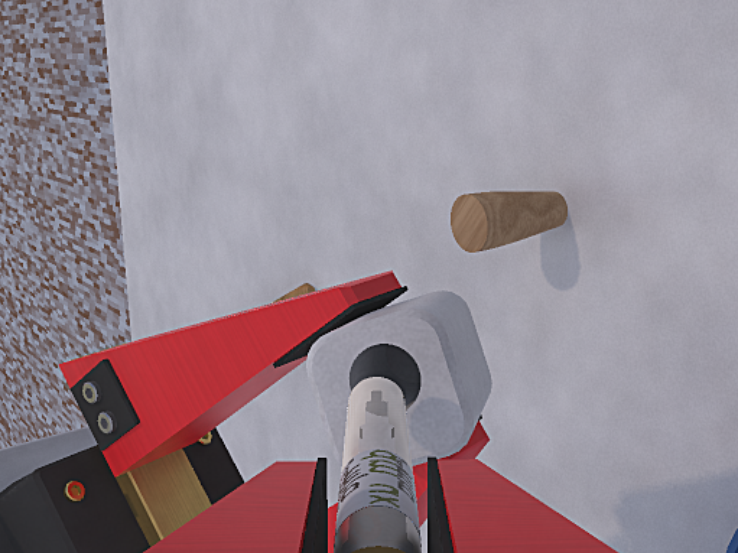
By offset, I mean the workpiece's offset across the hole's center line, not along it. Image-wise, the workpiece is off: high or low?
Low

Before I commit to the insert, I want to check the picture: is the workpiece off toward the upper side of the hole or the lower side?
It's off toward the lower side in the picture.

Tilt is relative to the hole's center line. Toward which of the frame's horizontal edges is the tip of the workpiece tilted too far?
Toward the top edge

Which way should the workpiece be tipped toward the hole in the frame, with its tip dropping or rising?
dropping

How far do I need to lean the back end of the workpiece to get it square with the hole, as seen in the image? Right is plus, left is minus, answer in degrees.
-11°
